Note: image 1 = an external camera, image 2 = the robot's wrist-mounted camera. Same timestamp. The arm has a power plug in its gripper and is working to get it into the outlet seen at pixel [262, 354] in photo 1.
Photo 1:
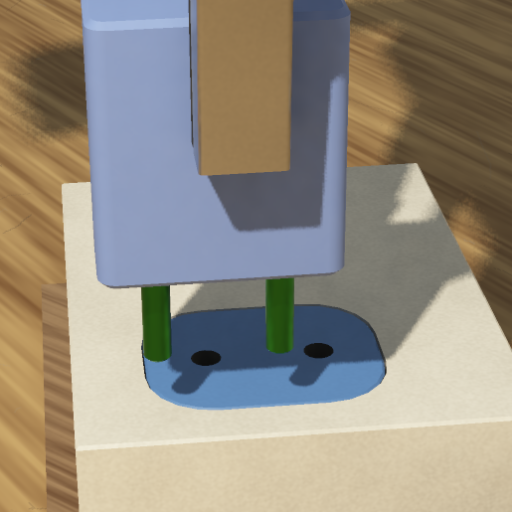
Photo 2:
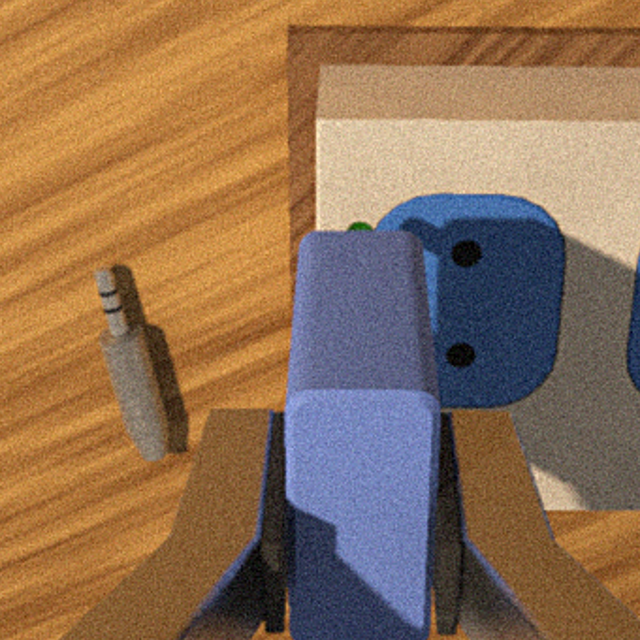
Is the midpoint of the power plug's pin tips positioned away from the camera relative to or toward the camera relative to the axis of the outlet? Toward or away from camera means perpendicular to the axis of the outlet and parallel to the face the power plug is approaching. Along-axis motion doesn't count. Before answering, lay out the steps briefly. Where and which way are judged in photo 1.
Photo 1: tip at [218, 352], outlet at [262, 354]
Photo 2: tip at [359, 289], outlet at [463, 305]
Let g be the gap along the axis, d the offset away from photo 1's camera, and s the offset to the right in photo 1
s ≈ -7.0 mm
In photo 1 it looks 0.3 mm out along the axis: 0.86 g + 0.52 d + 0.01 s = 0.3
In photo 2 it looks -15.3 mm across the axis (right is positive): 0.96 d - 0.29 s = -15.3
Solving: g = 11.3 mm, d = -18.1 mm
Answer: toward
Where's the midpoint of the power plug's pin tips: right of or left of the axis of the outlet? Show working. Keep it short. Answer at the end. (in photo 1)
Tip at [218, 352], outlet at [262, 354]
Gap along the axis ≈ 11.3 mm
Pushed straight in, it lands at [219, 413]
Its miss has a component of 42.9 px left
Scale that way ≈ 6.14 px/mm
Offset = 42.9 / 6.14 = 7.0 mm
Answer: left
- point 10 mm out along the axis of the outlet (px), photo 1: [262, 302]
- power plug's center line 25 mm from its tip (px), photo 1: [216, 207]
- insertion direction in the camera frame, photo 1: [0.02, 0.89, 0.46]
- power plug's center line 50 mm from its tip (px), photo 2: [360, 490]
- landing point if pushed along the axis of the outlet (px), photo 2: [359, 255]
